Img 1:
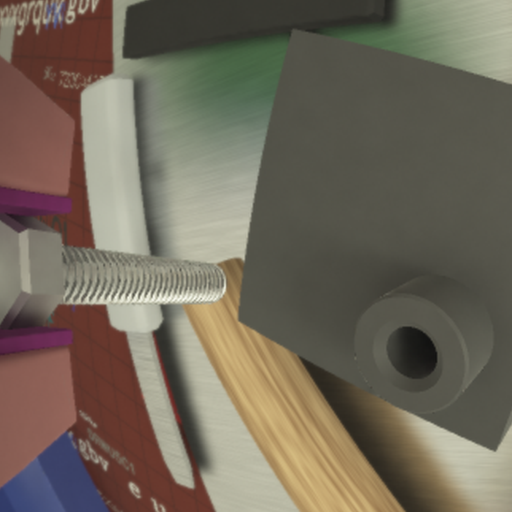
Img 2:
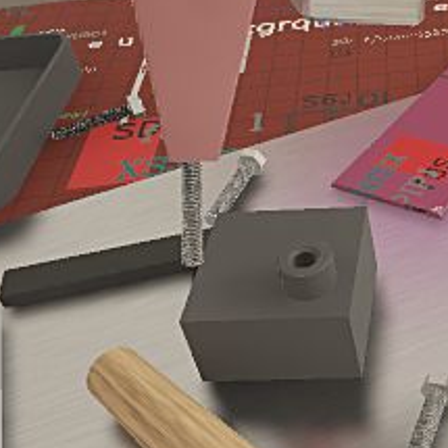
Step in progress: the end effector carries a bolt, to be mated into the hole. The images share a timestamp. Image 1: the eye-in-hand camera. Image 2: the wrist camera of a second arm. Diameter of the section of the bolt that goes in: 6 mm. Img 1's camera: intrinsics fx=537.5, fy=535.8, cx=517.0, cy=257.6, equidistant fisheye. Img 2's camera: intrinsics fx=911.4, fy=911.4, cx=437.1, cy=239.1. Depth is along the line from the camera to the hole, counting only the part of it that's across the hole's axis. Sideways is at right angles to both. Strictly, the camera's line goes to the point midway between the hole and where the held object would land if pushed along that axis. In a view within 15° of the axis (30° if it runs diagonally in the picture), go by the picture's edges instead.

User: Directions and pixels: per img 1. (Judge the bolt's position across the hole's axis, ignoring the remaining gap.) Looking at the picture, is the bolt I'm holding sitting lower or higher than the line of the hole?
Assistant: higher

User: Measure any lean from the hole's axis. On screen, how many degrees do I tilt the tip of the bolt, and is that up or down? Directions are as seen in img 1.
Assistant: 8°, up

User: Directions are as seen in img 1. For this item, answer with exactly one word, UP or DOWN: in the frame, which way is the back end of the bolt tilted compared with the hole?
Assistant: UP

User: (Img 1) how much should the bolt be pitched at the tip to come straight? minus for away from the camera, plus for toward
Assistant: +21°

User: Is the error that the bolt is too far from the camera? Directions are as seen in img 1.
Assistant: Yes

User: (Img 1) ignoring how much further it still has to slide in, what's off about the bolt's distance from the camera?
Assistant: it's too far

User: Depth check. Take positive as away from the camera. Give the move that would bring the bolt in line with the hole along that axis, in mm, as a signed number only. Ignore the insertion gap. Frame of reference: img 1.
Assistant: -25.0
